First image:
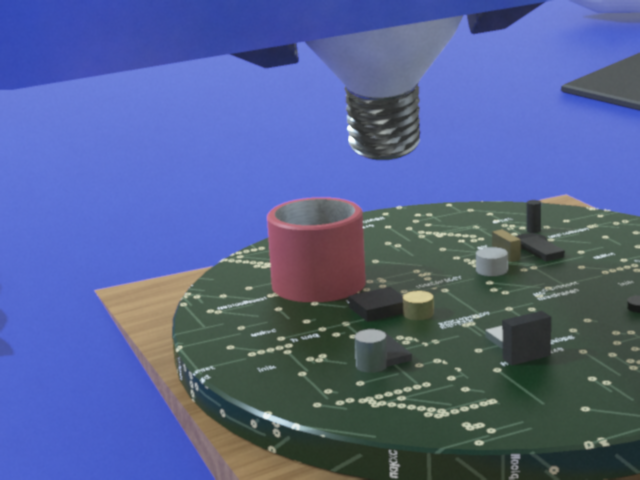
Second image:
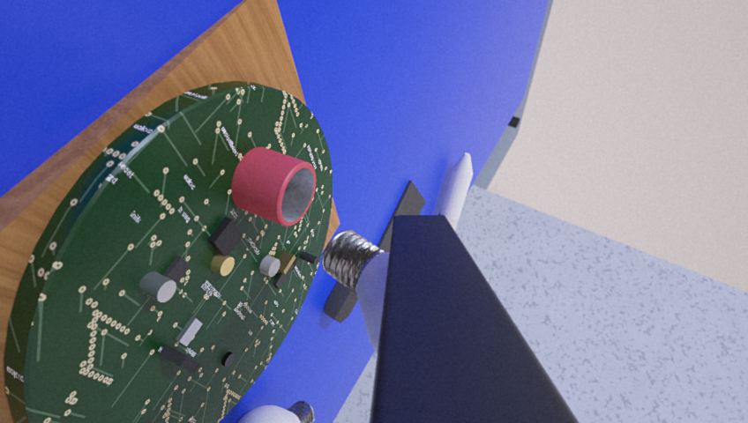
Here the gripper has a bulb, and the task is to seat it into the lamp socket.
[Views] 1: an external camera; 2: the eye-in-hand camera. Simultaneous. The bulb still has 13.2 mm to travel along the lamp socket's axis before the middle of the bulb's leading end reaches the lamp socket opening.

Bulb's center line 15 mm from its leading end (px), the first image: (381, 72)
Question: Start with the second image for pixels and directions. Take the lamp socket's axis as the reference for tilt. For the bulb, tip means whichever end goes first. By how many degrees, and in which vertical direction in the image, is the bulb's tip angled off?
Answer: 10° up
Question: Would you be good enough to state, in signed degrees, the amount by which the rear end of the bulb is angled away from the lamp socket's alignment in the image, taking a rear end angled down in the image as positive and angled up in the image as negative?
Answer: +10°
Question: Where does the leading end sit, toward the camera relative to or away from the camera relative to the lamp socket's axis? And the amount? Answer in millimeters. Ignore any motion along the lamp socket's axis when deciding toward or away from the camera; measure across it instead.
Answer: Away, 9.5 mm
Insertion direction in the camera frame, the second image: [-0.89, -0.32, 0.31]
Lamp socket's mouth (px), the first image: (314, 211)
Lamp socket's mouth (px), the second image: (298, 195)
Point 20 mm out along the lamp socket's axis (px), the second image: (363, 219)
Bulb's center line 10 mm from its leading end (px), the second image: (364, 268)
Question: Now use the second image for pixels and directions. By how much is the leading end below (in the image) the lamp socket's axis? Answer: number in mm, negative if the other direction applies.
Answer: 10.3
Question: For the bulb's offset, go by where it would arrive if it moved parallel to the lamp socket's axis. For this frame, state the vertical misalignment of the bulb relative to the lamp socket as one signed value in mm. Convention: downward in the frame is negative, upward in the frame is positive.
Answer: -10.3 mm
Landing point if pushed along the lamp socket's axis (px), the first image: (387, 207)
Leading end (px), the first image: (384, 142)
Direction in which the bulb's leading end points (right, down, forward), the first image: [0.07, 0.80, 0.60]
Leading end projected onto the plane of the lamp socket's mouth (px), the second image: (299, 234)
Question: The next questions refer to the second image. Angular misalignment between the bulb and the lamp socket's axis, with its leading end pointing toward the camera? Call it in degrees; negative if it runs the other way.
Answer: -14
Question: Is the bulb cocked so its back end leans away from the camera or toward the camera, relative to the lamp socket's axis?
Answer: Toward
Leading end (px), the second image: (338, 250)
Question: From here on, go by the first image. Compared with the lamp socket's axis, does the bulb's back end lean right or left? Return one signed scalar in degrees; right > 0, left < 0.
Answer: -1
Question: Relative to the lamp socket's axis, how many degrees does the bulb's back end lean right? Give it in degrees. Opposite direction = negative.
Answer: -1
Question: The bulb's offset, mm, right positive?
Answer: 14.0 mm
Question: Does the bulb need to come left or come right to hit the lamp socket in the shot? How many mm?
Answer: Left, 14.0 mm
